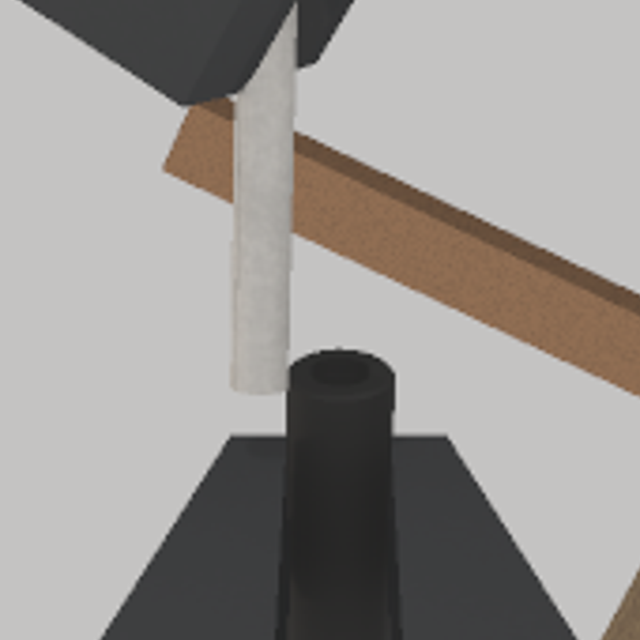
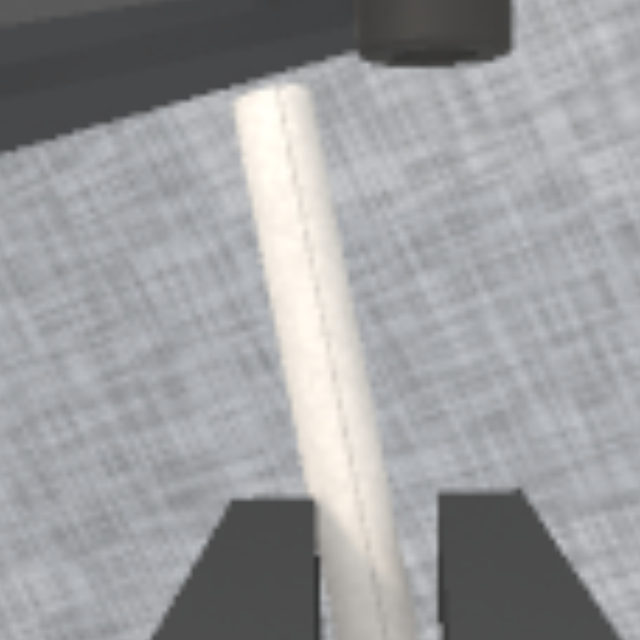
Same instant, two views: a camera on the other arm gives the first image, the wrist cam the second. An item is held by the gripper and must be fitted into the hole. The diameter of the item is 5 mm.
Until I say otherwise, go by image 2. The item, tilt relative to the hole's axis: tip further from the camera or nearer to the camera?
further
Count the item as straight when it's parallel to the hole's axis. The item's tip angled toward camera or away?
away
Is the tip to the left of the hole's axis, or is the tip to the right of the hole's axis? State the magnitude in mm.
left, 10.4 mm
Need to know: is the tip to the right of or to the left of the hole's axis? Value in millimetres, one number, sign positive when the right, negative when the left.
-10.4
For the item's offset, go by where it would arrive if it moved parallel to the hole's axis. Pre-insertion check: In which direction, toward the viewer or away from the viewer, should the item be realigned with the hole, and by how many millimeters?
Away from the viewer, 0.9 mm
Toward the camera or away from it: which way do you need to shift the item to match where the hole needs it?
Away
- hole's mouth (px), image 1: (340, 371)
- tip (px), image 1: (259, 386)
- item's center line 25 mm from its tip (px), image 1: (264, 97)
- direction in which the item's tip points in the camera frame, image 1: [-0.03, 0.96, 0.26]
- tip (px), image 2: (270, 97)
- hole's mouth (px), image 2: (435, 55)
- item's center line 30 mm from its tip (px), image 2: (363, 568)
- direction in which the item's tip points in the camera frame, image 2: [-0.19, -0.97, 0.16]
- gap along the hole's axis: 2.4 mm
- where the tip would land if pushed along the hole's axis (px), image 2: (269, 59)
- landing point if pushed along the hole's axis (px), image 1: (259, 411)
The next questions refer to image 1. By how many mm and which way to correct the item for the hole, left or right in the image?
7.2 mm right
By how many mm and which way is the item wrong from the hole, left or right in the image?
7.2 mm left
